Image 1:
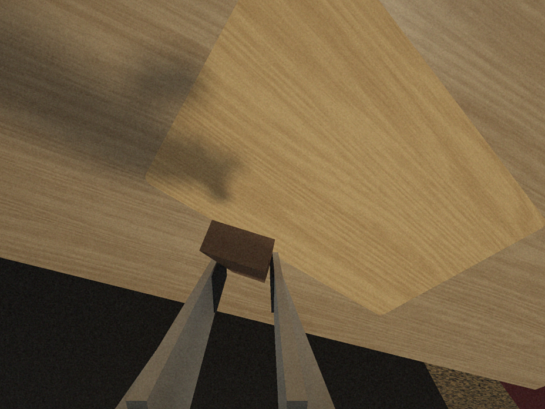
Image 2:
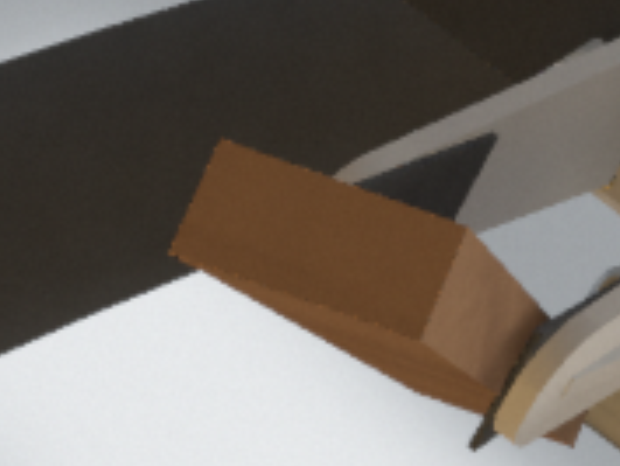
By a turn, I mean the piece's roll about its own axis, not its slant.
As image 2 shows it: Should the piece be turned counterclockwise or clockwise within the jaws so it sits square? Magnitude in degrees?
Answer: clockwise, 18°
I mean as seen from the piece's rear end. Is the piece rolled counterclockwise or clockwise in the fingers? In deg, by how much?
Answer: clockwise, 18°
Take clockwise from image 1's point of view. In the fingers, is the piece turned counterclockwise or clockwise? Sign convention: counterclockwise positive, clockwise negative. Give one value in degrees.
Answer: -18
